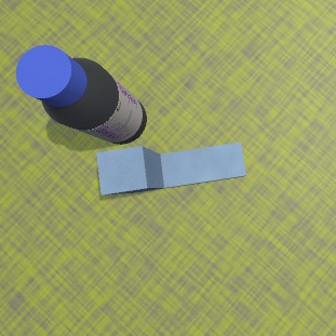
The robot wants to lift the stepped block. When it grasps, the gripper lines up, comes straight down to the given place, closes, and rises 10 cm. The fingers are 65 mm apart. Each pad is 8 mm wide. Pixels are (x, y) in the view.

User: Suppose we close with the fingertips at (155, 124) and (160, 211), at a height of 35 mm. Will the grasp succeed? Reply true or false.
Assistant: true
